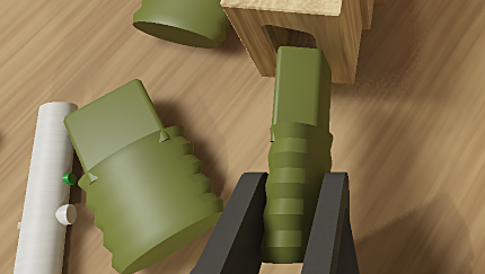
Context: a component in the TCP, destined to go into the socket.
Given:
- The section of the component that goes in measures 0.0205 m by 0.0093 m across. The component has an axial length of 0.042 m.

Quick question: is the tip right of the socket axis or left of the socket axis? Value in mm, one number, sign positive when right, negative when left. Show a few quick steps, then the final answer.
Tip at (307,60), socket at (295,50)
Gap along the axis ≈ 3.6 mm
Pushed straight in, it lands at (310,46)
Its miss has a component of 14.1 px right
Scale that way ≈ 4.42 px/mm
Offset = 14.1 / 4.42 = 3.2 mm
So: 3.2
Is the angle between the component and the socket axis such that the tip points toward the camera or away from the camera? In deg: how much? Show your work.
If it were straight, the component would be seen about 66° from end-on
It's seen about 72° from end-on
Its rear end leans 72 - 66 = 6° away from the camera, so its tip points toward the camera
So: 6° toward
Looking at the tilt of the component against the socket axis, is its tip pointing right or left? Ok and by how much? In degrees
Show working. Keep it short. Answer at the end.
Tip at (307,60)
30 mm back along its center line: (299,197)
If it were straight, that would be at (281,194)
The difference has a component of 18.1 px right
At about 4.96 px/mm, that's 18.1 / 4.96 = 3.6 mm
Its rear end leans asin(3.6 / 30) = 7° that way, so its tip points left
So: 7° left
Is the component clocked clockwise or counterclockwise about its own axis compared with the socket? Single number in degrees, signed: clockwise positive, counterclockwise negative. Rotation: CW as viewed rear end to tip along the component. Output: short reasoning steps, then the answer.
Across its tip, its midline runs from (287,60) to (326,60)
Matched to the socket, that would run from (287,60) to (326,60)
So it's rolled about 0°
So: 0
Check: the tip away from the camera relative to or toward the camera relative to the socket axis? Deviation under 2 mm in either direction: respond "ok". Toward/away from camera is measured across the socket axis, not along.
toward
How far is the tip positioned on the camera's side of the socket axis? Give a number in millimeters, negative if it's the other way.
3.5
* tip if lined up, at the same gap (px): (292,63)
